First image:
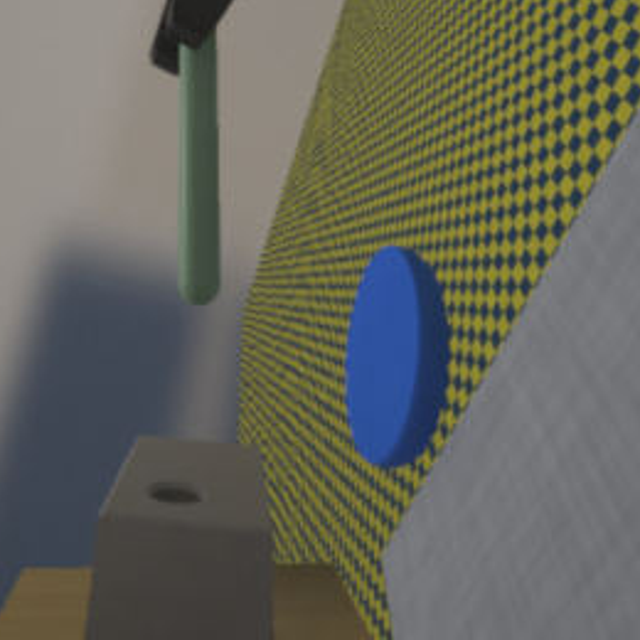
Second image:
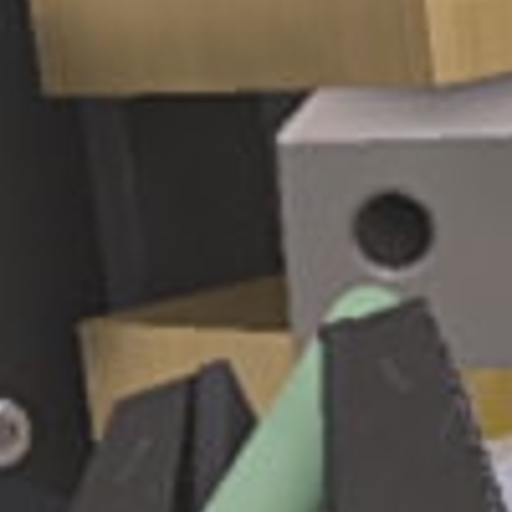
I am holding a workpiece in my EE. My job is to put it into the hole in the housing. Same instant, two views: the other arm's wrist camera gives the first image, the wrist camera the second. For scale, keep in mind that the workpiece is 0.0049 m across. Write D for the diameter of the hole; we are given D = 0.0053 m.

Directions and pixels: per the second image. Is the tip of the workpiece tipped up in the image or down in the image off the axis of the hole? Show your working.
Tip at (373, 319)
30 mm back along its center line: (313, 428)
If it were straight, that would be at (282, 469)
The difference has a component of 41.5 px up in the image
At about 18.23 px/mm, that's 41.5 / 18.23 = 2.3 mm
Its back end leans asin(2.3 / 30) = 4° that way, so its tip points down in the image
=> Down

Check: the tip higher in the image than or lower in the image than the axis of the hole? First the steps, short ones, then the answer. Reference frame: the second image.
Tip at (373, 319), hole at (391, 233)
Gap along the axis ≈ 17.7 mm
Pushed straight in, it lands at (416, 249)
Its miss has a component of 15.3 px down in the image
Scale that way ≈ 14.74 px/mm
Offset = 15.3 / 14.74 = 1.0 mm
=> Lower

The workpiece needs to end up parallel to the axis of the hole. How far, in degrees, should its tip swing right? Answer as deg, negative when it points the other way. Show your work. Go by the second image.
Tip at (373, 319)
30 mm back along its center line: (313, 428)
If it were straight, that would be at (282, 469)
The difference has a component of 30.5 px right
At about 18.82 px/mm, that's 30.5 / 18.82 = 1.6 mm
Its back end leans asin(1.6 / 30) = 3° that way, so its tip points left
=> +3
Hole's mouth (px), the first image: (176, 491)
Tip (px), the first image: (199, 305)
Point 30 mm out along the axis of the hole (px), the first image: (196, 193)
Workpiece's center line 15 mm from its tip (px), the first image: (199, 173)
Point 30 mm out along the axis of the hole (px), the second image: (310, 357)
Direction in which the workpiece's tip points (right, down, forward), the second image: [0.11, -0.20, 0.97]
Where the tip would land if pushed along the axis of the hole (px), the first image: (188, 487)
